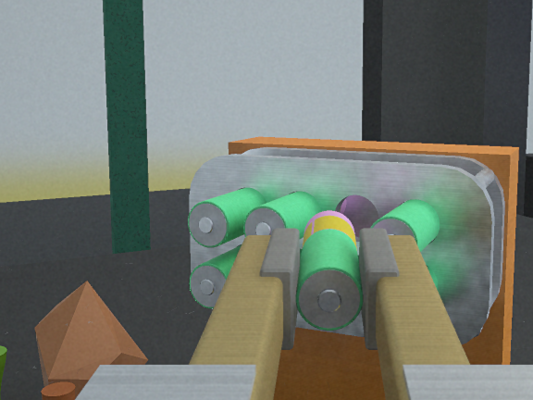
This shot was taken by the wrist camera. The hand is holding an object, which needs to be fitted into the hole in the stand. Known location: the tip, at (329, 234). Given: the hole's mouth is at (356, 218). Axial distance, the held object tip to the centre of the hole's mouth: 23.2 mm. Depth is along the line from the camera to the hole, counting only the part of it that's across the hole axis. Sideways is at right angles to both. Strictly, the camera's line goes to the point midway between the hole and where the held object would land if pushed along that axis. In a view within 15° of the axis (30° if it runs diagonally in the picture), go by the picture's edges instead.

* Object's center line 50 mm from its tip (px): (329, 299)
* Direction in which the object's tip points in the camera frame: [0.00, -0.17, 0.99]
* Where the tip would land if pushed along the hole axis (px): (356, 219)

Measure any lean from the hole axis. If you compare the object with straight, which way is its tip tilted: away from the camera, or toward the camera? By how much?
Away from the camera, 17 degrees

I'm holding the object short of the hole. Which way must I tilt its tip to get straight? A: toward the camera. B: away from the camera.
A
